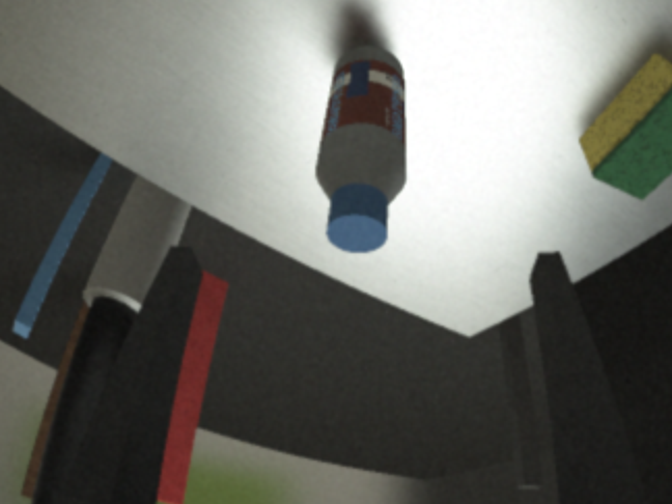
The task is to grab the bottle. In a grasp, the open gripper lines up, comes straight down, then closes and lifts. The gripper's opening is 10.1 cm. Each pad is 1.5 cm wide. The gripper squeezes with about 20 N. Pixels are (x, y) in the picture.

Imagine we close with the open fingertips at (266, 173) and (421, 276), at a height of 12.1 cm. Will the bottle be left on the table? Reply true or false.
false
